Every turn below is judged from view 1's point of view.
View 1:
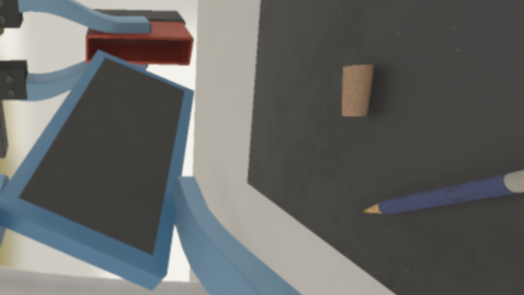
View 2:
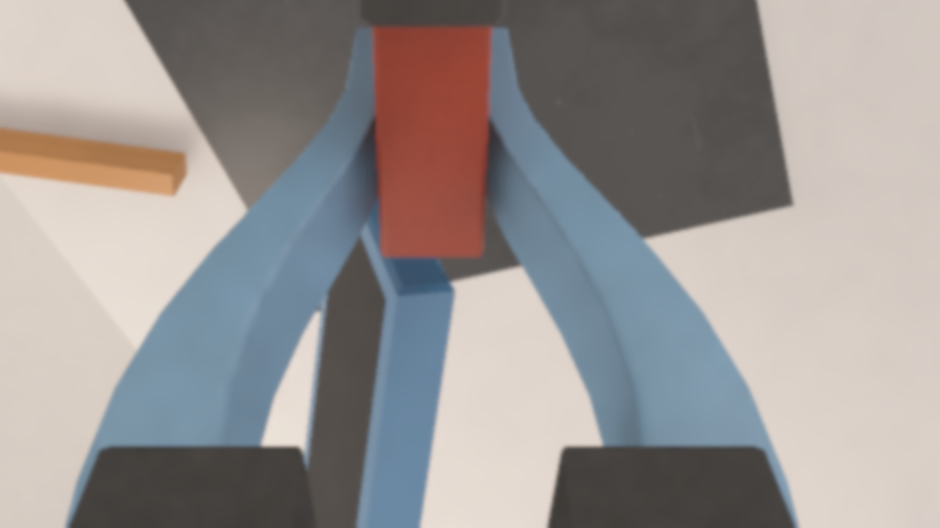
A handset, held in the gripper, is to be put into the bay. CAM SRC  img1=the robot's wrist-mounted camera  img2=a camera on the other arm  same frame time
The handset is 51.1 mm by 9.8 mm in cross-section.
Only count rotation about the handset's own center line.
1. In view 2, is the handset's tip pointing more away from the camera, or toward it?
toward
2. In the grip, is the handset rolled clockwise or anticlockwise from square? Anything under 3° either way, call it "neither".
clockwise
